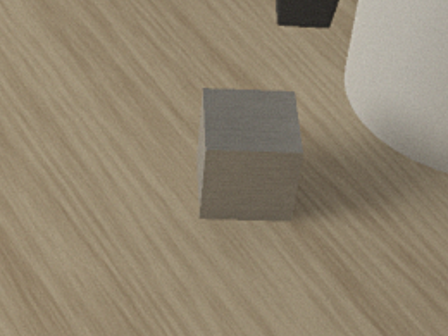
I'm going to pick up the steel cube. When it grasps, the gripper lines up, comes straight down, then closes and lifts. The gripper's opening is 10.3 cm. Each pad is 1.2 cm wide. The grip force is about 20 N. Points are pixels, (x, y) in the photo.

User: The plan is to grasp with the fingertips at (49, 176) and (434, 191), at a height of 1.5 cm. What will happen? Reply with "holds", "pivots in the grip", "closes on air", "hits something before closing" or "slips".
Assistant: holds
